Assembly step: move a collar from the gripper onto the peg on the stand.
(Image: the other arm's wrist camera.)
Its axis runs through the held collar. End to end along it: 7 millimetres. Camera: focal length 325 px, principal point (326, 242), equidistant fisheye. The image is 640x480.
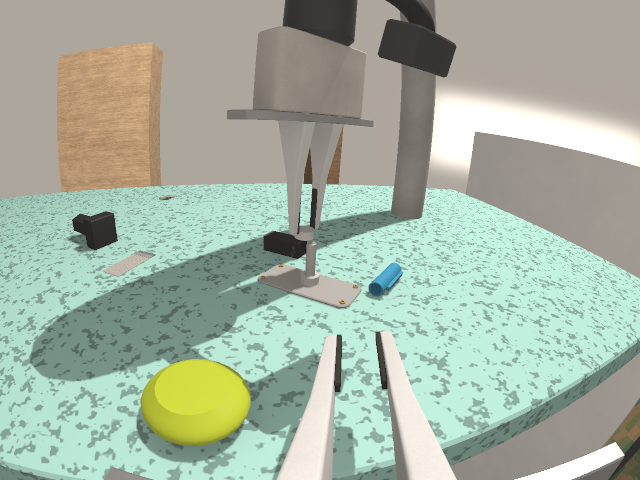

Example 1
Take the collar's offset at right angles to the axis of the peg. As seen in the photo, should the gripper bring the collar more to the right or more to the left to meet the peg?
It should bring it more to the right.
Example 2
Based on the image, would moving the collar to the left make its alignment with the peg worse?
Yes
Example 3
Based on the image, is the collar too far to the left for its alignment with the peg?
Yes
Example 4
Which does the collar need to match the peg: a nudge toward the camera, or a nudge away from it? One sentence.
It needs a nudge toward the camera.
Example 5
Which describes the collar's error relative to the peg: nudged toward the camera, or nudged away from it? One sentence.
It's nudged away from the camera.
